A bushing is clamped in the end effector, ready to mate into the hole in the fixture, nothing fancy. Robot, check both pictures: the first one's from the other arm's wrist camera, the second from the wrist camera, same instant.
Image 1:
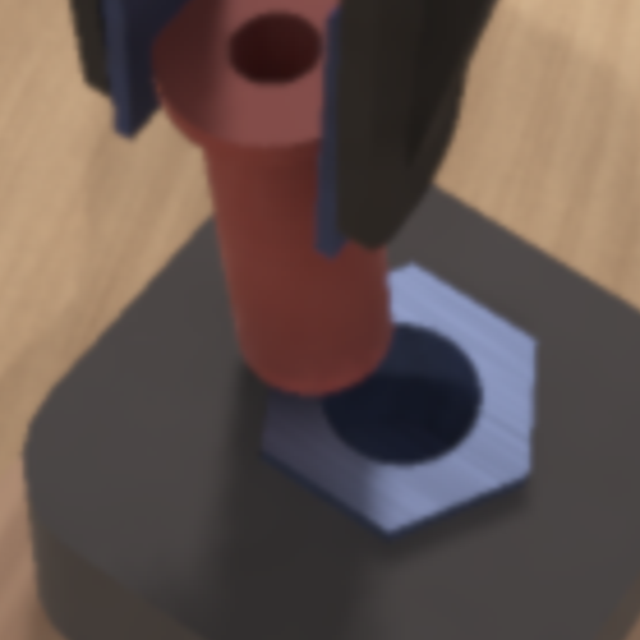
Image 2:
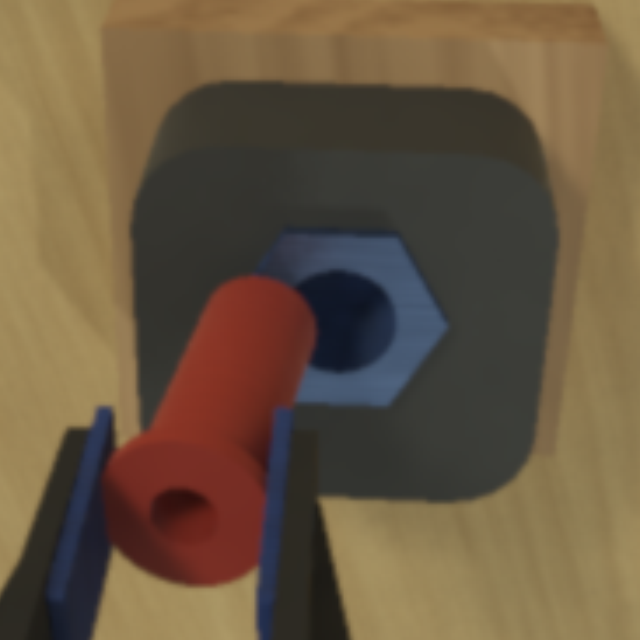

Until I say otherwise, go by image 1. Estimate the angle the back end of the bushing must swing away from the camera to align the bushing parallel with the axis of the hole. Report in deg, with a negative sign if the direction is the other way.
-2

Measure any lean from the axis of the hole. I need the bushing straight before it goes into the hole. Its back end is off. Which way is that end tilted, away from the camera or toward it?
Away from the camera.

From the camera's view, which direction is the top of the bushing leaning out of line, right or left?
Left

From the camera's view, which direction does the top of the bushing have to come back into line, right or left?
Right

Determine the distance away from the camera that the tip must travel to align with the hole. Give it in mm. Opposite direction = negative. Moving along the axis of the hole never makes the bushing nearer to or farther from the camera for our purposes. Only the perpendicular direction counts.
-4

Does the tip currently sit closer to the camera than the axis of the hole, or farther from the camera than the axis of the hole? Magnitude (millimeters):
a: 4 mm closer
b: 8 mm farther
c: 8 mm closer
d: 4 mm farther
d

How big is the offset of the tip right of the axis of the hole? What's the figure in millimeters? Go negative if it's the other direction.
-7

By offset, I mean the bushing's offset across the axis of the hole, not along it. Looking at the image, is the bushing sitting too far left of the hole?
Yes

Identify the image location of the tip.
(315, 326)

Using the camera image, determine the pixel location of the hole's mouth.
(401, 393)

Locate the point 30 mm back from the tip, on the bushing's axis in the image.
(275, 53)

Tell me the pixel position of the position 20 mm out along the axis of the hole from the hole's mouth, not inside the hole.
(425, 239)

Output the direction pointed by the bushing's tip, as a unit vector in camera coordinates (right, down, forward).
[0.01, 0.61, 0.79]

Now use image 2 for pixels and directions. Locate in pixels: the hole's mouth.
(338, 322)

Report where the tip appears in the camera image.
(259, 327)

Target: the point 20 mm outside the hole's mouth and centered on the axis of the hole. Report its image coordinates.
(331, 433)

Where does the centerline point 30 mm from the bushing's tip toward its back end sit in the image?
(185, 512)

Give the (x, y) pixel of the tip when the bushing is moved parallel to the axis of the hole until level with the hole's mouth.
(260, 319)

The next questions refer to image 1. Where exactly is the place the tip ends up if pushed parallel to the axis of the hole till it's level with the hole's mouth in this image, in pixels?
(314, 337)
